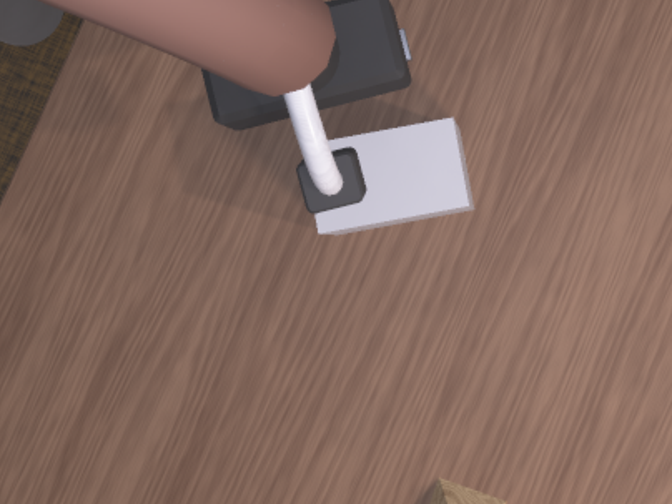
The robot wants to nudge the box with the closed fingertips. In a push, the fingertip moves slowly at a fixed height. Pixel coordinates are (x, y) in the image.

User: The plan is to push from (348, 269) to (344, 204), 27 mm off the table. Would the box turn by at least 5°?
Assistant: Yes
